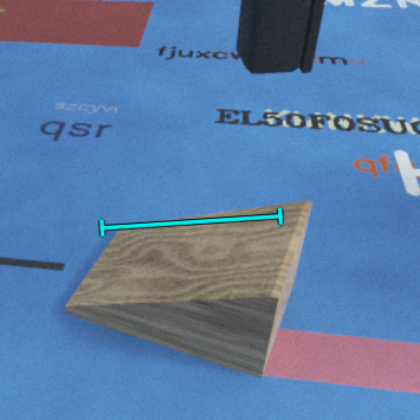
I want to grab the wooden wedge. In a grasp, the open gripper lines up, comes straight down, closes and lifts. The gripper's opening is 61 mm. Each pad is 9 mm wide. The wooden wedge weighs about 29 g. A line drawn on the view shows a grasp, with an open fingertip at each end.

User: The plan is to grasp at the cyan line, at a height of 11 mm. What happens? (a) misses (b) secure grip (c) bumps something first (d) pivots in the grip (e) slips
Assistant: e
